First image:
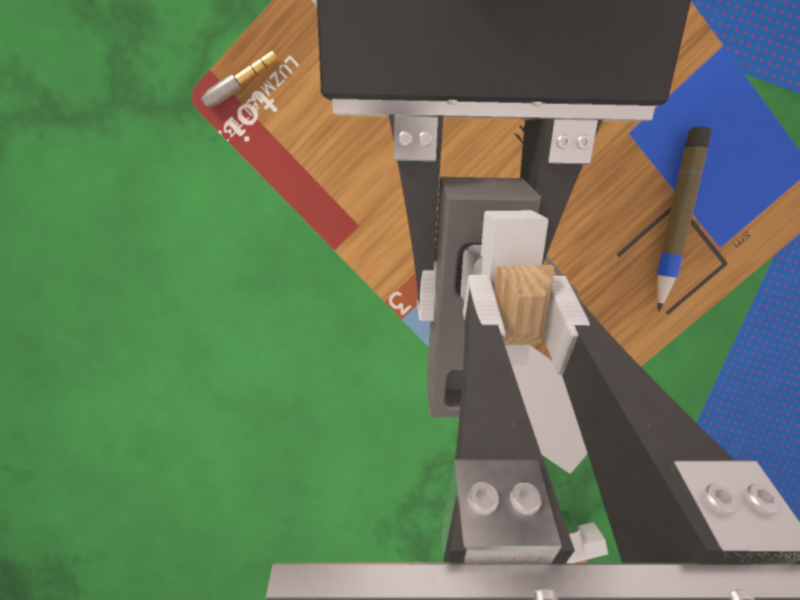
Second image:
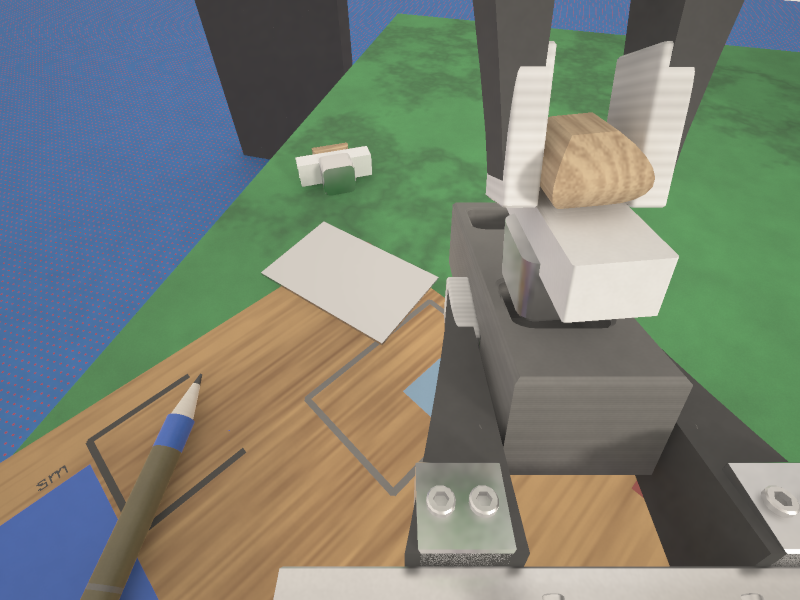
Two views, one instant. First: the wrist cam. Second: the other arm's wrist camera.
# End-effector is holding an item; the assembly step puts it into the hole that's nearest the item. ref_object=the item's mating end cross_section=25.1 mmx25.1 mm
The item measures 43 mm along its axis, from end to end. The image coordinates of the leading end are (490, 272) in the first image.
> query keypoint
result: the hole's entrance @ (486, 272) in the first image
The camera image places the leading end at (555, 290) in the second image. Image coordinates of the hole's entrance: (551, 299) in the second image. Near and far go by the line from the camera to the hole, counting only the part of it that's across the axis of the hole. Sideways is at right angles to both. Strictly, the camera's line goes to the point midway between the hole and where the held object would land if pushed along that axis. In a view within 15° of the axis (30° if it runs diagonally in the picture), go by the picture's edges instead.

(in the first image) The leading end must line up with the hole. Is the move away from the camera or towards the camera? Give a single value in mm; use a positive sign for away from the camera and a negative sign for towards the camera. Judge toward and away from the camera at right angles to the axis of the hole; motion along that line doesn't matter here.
1.7
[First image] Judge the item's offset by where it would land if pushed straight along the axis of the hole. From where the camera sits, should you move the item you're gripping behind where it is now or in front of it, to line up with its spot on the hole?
Behind
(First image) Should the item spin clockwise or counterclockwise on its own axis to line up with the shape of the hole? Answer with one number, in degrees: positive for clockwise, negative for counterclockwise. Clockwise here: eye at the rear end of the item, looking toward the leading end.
0
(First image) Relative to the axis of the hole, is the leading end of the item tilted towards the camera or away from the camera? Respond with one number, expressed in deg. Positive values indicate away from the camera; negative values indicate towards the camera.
4
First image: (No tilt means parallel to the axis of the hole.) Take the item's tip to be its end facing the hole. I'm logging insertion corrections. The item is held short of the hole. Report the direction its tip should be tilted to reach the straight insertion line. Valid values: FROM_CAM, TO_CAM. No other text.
TO_CAM
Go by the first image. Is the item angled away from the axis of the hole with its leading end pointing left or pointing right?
Left
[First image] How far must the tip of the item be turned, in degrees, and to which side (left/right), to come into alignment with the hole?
8 degrees, right
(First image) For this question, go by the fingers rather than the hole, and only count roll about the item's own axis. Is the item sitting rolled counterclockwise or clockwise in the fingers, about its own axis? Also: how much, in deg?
0°
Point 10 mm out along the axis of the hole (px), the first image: (491, 283)
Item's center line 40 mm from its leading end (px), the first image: (525, 312)
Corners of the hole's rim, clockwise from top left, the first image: (459, 244), (521, 245), (511, 298), (454, 297)
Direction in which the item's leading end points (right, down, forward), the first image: [-0.10, -0.39, 0.91]
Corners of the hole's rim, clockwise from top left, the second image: (495, 278), (580, 278), (618, 326), (515, 326)
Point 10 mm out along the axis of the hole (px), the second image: (558, 267)
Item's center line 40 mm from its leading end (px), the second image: (580, 138)
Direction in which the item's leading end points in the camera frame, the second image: [0.09, 0.79, 0.61]
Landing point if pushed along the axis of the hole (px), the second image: (552, 304)
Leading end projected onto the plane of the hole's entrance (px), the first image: (488, 268)
